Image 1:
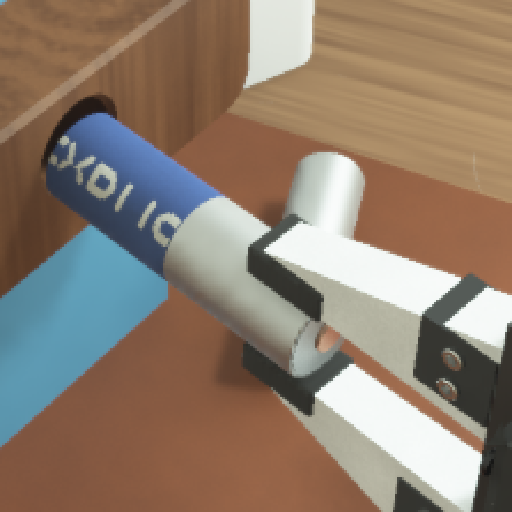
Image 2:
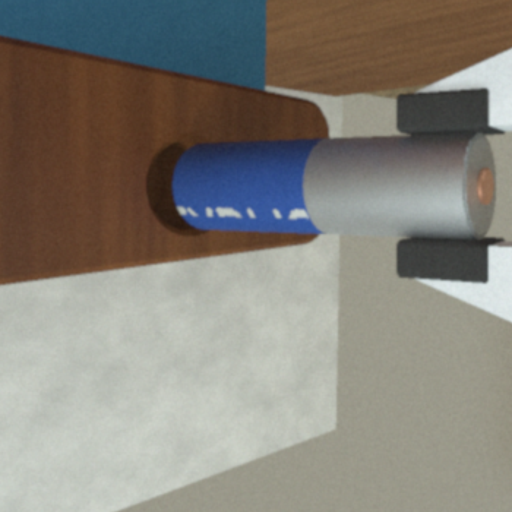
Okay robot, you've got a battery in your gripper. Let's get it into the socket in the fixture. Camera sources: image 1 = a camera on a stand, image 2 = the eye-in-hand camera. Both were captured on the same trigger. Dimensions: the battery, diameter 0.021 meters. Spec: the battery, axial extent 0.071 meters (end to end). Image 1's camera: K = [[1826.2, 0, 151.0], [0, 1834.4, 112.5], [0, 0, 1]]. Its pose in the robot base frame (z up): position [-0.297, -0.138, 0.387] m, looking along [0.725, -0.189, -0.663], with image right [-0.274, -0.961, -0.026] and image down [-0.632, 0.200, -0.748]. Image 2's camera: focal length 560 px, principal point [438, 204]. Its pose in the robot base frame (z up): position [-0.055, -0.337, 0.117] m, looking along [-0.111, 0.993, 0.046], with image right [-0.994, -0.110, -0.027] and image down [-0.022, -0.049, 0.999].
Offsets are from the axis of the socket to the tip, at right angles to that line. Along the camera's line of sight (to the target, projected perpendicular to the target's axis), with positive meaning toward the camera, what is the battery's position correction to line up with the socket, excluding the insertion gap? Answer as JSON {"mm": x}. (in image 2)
{"mm": 2.1}
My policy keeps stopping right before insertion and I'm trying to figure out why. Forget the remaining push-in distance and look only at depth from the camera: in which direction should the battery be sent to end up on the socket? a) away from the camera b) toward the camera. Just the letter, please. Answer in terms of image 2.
b
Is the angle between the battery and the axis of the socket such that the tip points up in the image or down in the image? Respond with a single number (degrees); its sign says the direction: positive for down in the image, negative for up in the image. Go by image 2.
2
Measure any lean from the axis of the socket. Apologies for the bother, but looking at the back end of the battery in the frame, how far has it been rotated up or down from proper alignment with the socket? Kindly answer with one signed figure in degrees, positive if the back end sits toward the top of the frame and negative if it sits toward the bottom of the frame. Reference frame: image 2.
+2°
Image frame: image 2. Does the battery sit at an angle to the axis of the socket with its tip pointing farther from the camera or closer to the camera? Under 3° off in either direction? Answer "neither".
closer
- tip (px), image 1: [80, 155]
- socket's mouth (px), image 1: [79, 146]
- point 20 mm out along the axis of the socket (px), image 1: [150, 186]
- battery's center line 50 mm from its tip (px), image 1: [250, 278]
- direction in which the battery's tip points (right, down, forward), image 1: [-0.70, -0.48, 0.53]
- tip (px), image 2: [206, 186]
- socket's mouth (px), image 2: [193, 185]
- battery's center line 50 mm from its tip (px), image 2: [390, 186]
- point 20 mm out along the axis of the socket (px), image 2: [254, 188]
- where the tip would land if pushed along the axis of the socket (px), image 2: [200, 185]
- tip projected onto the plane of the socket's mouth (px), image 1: [73, 150]
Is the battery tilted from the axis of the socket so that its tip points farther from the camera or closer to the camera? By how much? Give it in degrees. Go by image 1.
farther, 2°
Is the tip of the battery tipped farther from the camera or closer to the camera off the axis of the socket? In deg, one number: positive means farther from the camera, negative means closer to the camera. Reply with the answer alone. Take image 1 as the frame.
2
